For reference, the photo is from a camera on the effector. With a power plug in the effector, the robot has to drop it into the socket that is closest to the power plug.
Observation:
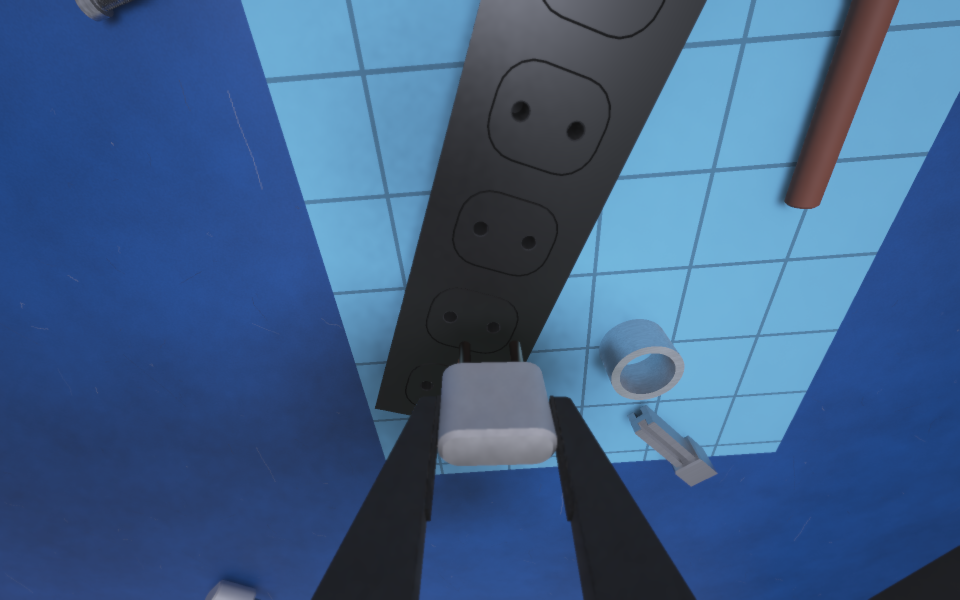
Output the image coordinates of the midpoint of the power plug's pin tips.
(489, 344)
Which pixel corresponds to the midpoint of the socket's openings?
(472, 322)
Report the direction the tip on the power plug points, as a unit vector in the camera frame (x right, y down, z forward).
[-0.03, -0.54, 0.84]
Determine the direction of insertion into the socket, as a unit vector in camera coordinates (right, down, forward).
[-0.03, -0.54, 0.84]
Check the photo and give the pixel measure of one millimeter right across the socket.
2.4
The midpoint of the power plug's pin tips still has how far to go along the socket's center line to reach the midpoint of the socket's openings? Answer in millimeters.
17.0 mm
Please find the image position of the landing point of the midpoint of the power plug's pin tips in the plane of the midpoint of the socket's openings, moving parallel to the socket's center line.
(487, 318)
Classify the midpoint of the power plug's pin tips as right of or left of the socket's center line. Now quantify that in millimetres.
6.7 mm right
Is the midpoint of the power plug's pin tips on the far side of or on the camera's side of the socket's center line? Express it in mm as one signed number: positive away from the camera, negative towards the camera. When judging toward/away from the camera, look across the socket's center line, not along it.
-1.6
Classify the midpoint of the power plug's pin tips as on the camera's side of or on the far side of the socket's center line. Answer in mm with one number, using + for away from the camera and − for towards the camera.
-1.6
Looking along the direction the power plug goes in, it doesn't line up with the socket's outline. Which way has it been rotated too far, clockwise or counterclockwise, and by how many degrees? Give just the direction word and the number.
counterclockwise 18
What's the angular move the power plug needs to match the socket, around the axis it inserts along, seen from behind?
18 degrees clockwise
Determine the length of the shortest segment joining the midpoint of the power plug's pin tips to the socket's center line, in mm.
6.9
